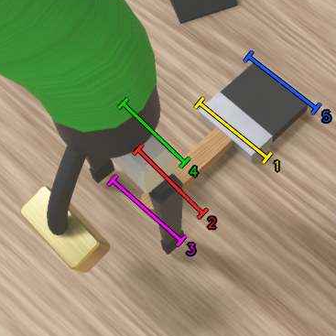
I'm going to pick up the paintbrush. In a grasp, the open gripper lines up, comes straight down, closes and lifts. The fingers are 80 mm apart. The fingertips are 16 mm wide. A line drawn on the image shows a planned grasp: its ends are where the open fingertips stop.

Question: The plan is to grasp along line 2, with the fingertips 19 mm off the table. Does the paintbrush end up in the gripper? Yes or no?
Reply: No
